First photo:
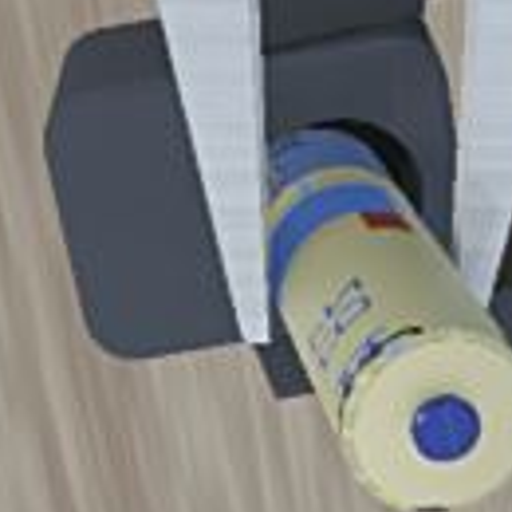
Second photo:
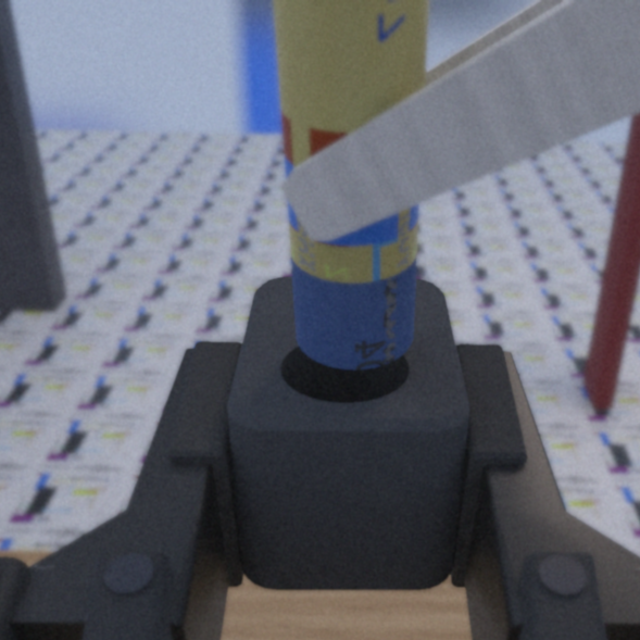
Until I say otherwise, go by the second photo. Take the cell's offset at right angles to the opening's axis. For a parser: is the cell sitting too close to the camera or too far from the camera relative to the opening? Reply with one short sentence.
It is too far from the camera.
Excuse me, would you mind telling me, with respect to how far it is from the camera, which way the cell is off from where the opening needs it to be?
Too far from the camera
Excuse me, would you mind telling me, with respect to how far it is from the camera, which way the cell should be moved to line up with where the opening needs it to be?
Nearer the camera
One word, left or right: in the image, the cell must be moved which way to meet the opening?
left
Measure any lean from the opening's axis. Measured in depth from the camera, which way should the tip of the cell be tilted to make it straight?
Toward the camera
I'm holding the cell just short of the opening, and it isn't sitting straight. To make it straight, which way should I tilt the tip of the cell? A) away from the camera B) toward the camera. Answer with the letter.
B
